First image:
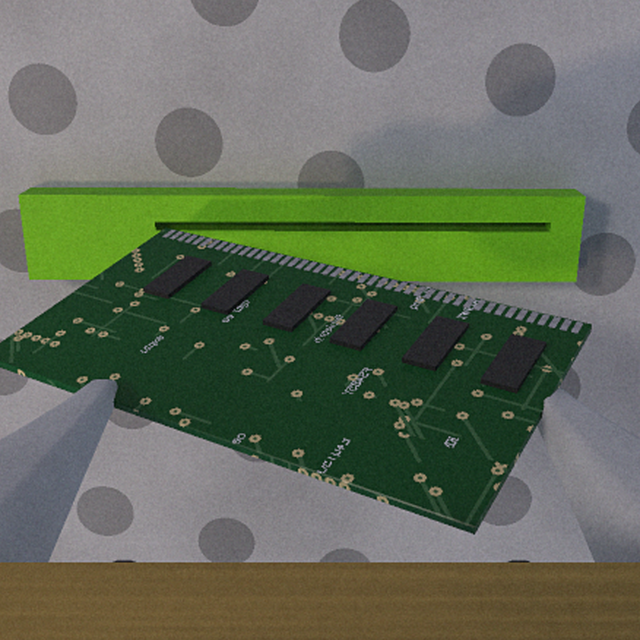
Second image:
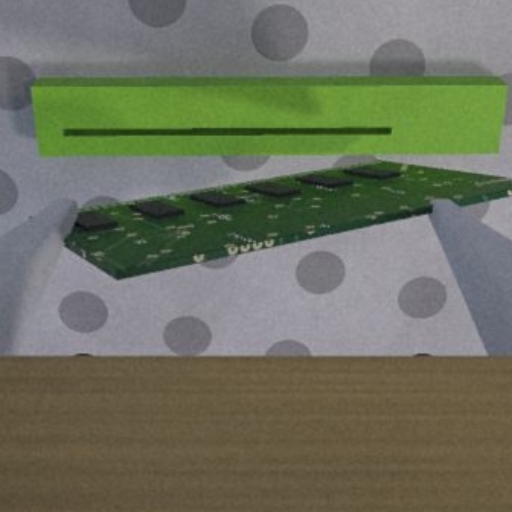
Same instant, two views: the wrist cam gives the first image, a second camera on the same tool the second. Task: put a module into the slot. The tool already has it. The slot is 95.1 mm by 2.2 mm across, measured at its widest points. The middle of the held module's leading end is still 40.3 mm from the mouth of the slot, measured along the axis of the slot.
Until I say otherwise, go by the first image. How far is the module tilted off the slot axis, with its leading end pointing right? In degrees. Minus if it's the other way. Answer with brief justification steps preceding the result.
Leading end at (354, 273)
50 mm back along its center line: (206, 418)
If it were straight, that would be at (360, 368)
The difference has a component of 158.6 px left
At about 6.52 px/mm, that's 158.6 / 6.52 = 24.3 mm
Its tail end leans asin(24.3 / 50) = 29° that way, so its leading end points right
=> 29

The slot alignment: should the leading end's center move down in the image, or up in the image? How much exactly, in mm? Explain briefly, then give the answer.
Leading end at (354, 273), slot at (352, 226)
Gap along the axis ≈ 40.3 mm
Pushed straight in, it lands at (351, 226)
Its miss has a component of 0.2 px up in the image
Scale that way ≈ 4.11 px/mm
Offset = 0.2 / 4.11 = 0.0 mm
=> 0.0 mm

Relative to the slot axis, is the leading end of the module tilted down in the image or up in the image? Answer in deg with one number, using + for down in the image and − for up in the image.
-14
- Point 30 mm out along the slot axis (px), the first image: (354, 259)
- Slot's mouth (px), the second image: (227, 131)
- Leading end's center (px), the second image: (225, 188)
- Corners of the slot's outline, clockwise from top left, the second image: (68, 129), (385, 127), (384, 134), (69, 136)
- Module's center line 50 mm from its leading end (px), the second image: (352, 220)
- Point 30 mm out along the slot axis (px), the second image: (225, 171)
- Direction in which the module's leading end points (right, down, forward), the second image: [-0.50, -0.12, 0.86]
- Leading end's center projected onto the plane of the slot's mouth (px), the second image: (228, 131)
